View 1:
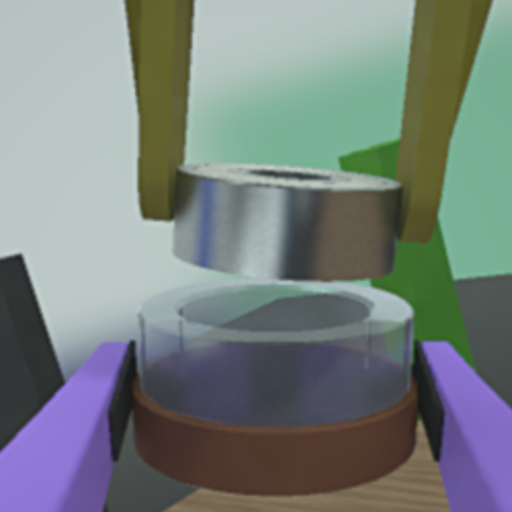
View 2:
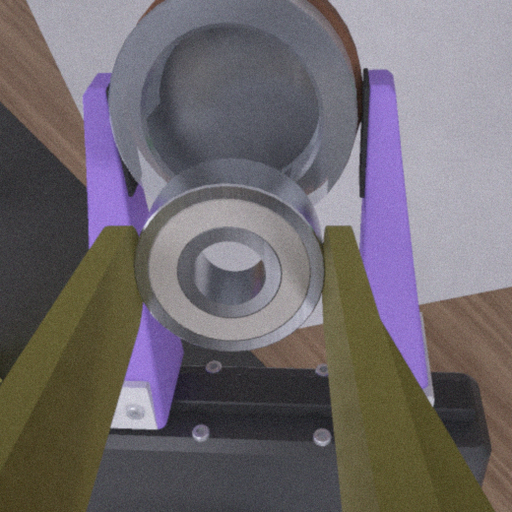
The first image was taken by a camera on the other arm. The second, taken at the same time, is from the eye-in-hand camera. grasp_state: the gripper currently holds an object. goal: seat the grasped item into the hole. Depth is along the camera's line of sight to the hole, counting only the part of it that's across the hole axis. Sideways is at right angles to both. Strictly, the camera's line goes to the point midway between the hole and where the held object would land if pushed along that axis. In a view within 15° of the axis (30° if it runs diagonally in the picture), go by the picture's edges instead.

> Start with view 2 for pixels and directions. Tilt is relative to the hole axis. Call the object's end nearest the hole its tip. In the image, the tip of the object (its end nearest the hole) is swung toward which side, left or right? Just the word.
left
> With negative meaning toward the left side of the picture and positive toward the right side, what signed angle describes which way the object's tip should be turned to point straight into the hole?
+4°
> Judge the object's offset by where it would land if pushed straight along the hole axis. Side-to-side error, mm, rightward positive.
8.3 mm
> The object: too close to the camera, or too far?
Too far
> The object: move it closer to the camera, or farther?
Closer
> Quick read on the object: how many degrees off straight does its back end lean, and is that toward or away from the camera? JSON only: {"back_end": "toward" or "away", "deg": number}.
{"back_end": "toward", "deg": 2}
